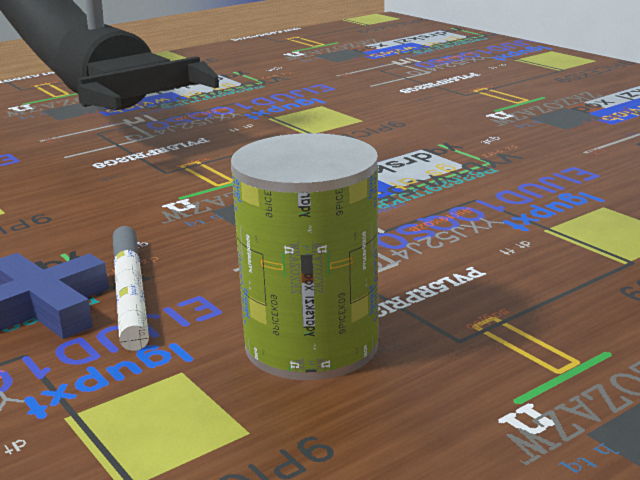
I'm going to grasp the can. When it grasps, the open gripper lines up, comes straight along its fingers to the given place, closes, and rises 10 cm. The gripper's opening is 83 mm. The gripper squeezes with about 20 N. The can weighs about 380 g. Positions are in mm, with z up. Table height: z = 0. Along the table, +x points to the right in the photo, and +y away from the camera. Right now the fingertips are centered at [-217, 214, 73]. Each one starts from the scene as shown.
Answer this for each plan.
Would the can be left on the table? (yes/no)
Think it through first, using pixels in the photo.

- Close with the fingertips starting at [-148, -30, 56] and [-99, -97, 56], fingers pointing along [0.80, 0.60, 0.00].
Open fingertips: [228, 238] and [318, 292]
Their height above the table: 56 mm
Way in: clear.
The fingers overlap it by 14 mm from their tips.
They meet a corner or a slope.
That's too steep for friction to hold.
Answer: yes

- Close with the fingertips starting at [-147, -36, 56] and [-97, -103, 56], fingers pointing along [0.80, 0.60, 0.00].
Open fingertips: [230, 242] and [321, 297]
Their height above the table: 56 mm
Way in: clear.
The fingers overlap it by 12 mm from their tips.
They meet a corner or a slope.
That's too steep for friction to hold.
Answer: yes
